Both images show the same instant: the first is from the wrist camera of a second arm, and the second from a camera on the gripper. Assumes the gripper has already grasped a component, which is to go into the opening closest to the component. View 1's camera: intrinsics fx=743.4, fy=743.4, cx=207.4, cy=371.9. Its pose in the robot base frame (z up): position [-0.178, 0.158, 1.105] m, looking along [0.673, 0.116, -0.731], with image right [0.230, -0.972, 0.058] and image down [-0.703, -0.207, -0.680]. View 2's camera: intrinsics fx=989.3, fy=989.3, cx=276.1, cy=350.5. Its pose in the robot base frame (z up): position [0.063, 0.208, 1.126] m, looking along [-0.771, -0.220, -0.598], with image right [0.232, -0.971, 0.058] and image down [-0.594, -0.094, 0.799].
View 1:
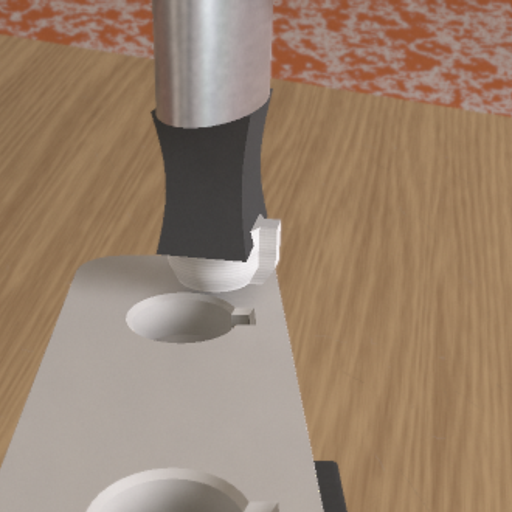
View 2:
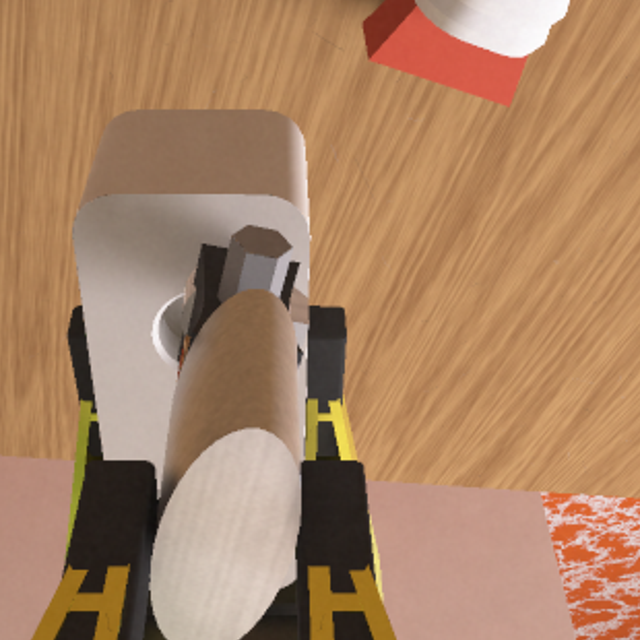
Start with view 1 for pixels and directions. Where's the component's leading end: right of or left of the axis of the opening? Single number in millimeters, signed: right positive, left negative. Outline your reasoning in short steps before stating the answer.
Tip at (215, 276), opening at (182, 316)
Gap along the axis ≈ 2.3 mm
Pushed straight in, it lands at (215, 287)
Its miss has a component of 32.5 px right
Scale that way ≈ 5.26 px/mm
Offset = 32.5 / 5.26 = 6.2 mm
Answer: 6.2
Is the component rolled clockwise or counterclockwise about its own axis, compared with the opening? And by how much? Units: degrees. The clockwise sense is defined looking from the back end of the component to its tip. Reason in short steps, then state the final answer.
Across its tip, its midline runs from (173, 272) to (257, 280)
Matched to the opening, that would run from (172, 276) to (258, 276)
So it's rolled about 13° clockwise
Answer: Clockwise, 13°
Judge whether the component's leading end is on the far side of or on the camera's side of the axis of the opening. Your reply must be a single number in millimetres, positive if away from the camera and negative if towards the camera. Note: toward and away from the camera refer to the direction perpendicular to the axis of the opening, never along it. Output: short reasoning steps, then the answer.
View 1: tip at (215, 276), opening at (182, 316)
View 2: tip at (238, 284), opening at (207, 335)
Let g be the gap along the axis, d the offset away from view 1's camera, and s the offset to the right in view 1
s ≈ 6.2 mm
In view 1 it looks 7.7 mm out along the axis: 0.9 g + 0.45 d - 0.01 s = 7.7
In view 2 it looks -9.5 mm out along the axis: 0.59 g - 0.8 d - 0.1 s = -9.5
Solving: g = 2.2 mm, d = 12.8 mm
Answer: 12.8
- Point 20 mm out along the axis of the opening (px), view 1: (180, 210)
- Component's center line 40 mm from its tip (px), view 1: (216, 56)
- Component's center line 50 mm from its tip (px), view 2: (226, 485)
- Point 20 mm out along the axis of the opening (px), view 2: (201, 404)
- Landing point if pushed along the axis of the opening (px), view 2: (238, 277)
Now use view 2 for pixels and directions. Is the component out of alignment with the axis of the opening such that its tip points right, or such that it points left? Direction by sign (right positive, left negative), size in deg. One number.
0
